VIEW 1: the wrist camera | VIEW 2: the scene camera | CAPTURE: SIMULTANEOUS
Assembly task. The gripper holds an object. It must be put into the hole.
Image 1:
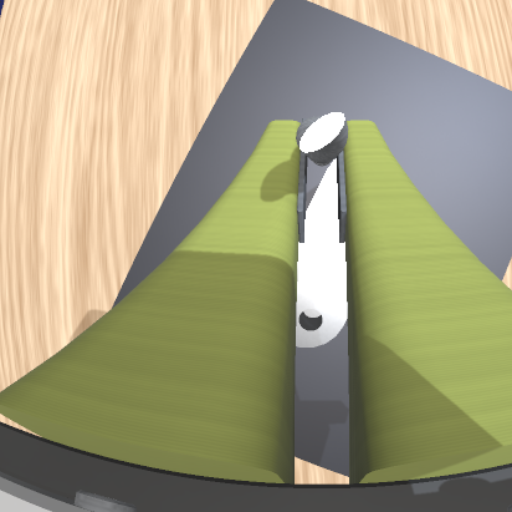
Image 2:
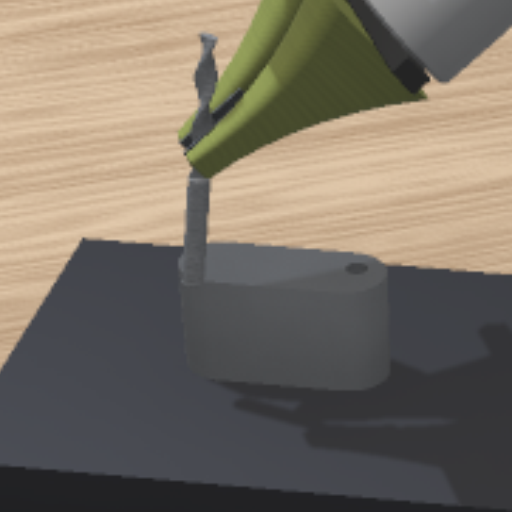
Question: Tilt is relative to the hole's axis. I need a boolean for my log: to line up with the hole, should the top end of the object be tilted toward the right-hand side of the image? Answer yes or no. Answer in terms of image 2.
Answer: no
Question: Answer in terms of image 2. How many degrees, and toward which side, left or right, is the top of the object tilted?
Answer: 7 degrees, right
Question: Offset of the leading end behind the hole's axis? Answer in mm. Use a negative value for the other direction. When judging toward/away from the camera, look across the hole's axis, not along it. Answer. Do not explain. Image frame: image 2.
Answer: -5.0
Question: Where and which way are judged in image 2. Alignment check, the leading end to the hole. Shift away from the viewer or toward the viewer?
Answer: away
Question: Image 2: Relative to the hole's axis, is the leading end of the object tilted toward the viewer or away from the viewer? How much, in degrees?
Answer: 2 deg toward
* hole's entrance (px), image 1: (310, 319)
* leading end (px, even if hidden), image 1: (321, 155)
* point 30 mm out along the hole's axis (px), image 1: (304, 349)
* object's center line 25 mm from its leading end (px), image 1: (322, 151)
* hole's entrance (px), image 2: (356, 268)
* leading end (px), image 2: (192, 284)
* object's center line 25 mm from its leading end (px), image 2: (197, 201)
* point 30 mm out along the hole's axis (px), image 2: (352, 171)
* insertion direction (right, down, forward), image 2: [-0.06, 0.82, 0.57]
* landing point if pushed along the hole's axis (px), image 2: (192, 285)
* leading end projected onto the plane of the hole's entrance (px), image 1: (322, 155)
